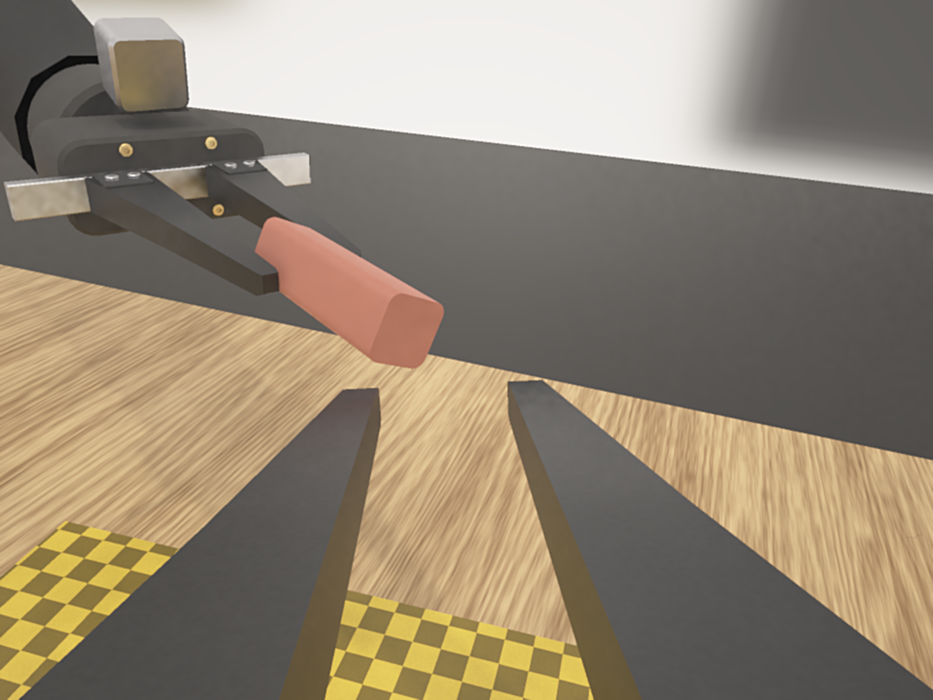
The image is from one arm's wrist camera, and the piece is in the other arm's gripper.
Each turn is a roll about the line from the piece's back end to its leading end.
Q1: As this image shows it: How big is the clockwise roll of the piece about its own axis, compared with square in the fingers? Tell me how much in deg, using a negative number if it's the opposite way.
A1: 25
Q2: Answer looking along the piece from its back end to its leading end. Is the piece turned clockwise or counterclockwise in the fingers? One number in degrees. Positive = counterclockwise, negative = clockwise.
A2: 25
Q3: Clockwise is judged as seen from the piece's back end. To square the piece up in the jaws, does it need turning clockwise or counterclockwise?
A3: Clockwise
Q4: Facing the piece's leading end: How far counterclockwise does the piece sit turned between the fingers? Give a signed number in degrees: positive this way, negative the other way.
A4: -25
